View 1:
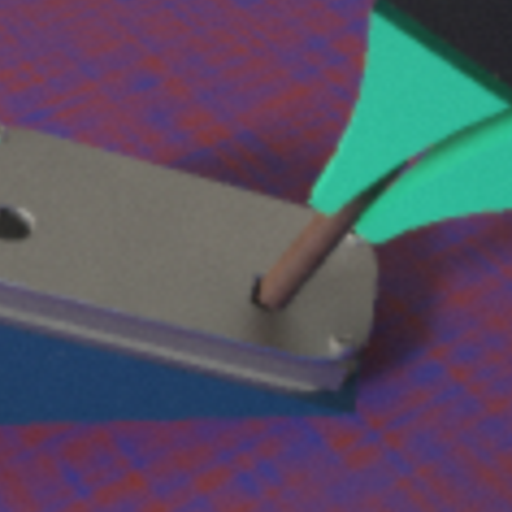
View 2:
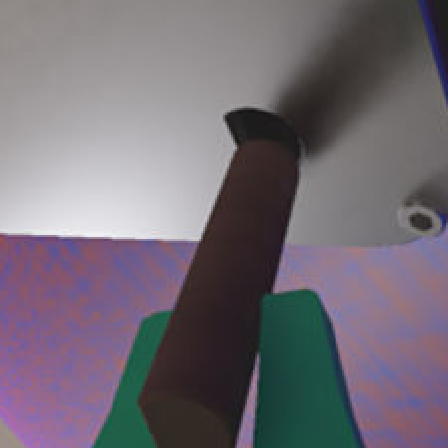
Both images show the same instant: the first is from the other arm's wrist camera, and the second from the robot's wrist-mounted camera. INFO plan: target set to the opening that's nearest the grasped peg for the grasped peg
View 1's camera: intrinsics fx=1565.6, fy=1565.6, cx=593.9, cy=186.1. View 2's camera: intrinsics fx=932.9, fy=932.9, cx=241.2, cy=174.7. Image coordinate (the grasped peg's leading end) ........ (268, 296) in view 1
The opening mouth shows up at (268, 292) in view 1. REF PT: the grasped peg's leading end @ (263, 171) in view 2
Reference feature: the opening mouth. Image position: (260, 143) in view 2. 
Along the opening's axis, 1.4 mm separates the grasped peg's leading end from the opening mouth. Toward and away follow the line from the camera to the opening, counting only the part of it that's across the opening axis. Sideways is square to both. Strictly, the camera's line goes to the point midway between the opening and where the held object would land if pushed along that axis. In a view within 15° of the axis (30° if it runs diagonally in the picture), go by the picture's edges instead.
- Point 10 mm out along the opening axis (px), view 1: (282, 254)
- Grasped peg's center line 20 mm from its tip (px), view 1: (333, 219)
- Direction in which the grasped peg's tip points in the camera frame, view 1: [-0.64, 0.71, 0.29]
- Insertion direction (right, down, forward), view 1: [-0.38, 0.74, 0.56]
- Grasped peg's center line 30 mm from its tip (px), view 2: (203, 364)
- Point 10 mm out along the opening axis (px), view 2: (218, 211)
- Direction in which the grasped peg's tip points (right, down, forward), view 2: [0.16, -0.46, 0.87]
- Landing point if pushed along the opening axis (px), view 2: (268, 162)
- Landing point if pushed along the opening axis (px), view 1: (266, 302)
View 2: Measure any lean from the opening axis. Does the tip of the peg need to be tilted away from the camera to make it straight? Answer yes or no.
no
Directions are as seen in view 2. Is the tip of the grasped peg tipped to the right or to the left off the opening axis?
Left
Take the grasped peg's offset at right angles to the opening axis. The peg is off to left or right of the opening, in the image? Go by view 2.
Right
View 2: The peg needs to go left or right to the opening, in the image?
Left
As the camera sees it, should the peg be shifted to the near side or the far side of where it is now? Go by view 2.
the near side
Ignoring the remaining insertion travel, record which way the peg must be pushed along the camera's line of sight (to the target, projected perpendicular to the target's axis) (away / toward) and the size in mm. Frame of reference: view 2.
Toward, 1.8 mm
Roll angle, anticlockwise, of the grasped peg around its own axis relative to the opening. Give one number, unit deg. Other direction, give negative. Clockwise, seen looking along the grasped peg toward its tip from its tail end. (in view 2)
0
